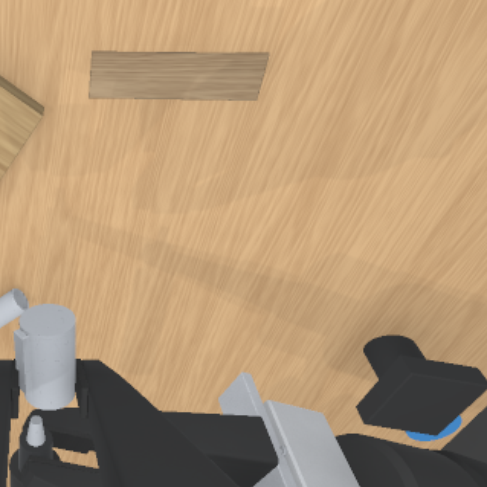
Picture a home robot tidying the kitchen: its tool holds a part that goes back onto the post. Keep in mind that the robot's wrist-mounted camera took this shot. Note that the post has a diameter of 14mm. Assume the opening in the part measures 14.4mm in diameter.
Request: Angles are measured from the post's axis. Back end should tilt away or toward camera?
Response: toward
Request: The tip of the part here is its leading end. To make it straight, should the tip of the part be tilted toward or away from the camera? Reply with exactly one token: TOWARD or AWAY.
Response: AWAY
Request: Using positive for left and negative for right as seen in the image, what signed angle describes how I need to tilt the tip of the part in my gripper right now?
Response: 3.0°
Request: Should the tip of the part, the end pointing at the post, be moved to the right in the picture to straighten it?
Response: No
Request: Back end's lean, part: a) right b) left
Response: b
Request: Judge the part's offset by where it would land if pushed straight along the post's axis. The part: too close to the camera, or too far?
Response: Too far
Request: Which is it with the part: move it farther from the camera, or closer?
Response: Move it closer to the camera, 7.1 mm.
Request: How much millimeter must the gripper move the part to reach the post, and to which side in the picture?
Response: 4.6 mm to the left
